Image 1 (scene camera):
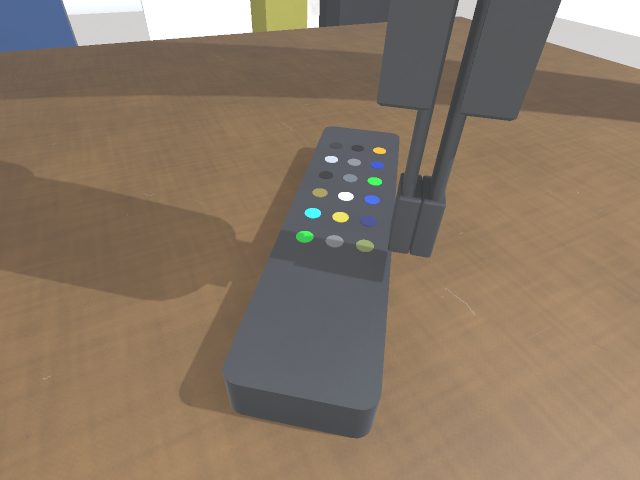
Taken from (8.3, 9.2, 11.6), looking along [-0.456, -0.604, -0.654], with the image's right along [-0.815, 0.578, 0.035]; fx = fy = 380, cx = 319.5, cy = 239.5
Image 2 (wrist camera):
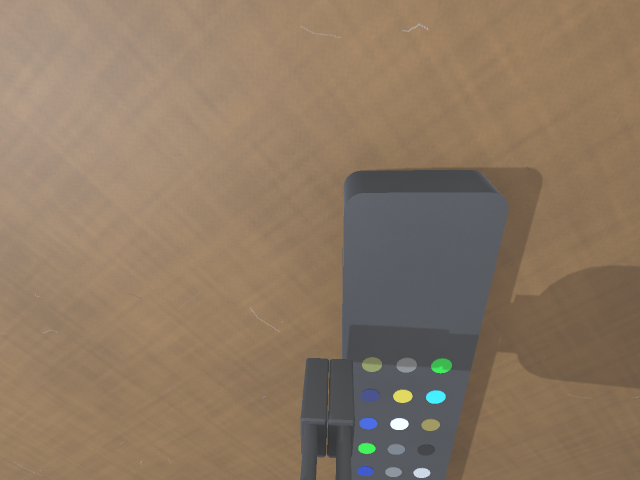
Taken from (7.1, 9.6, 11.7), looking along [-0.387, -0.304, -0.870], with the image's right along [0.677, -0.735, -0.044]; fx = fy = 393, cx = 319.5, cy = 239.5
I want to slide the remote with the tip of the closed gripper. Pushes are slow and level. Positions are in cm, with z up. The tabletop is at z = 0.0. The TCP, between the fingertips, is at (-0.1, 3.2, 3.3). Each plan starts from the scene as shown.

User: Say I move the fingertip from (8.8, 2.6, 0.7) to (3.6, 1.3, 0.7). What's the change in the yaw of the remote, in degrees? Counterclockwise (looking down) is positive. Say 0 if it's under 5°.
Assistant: 10

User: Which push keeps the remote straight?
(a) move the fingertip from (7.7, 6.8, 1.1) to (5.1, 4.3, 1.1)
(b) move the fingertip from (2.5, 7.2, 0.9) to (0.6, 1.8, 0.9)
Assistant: (a)

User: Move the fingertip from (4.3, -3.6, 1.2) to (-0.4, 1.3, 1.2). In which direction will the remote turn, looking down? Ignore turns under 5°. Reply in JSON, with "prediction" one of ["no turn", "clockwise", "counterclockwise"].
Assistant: {"prediction": "counterclockwise"}

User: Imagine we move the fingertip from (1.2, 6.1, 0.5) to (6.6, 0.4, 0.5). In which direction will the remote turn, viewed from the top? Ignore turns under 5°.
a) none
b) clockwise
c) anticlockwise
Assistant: b

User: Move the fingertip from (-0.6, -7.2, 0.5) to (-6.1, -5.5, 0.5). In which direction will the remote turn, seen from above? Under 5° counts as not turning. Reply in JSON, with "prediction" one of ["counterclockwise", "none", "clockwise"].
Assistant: {"prediction": "clockwise"}

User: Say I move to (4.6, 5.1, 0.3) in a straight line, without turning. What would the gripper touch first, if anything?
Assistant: The remote

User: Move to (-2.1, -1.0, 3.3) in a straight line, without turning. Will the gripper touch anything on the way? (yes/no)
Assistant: no

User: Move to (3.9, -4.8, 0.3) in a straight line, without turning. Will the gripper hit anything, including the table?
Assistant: Yes
